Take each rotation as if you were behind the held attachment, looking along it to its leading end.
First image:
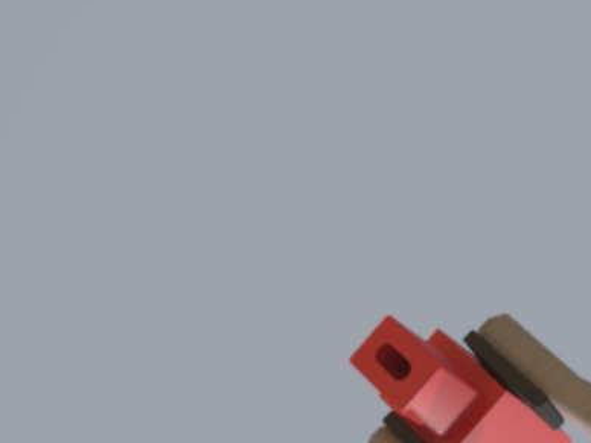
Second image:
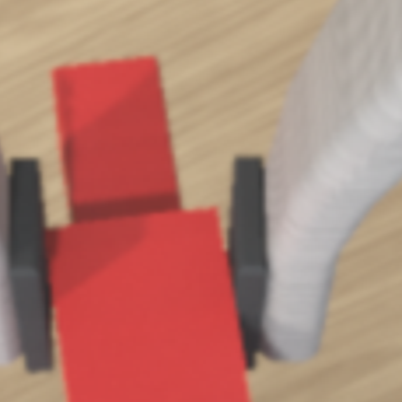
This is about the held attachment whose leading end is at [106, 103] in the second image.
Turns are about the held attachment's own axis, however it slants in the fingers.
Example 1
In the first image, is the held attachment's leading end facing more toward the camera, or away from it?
Toward
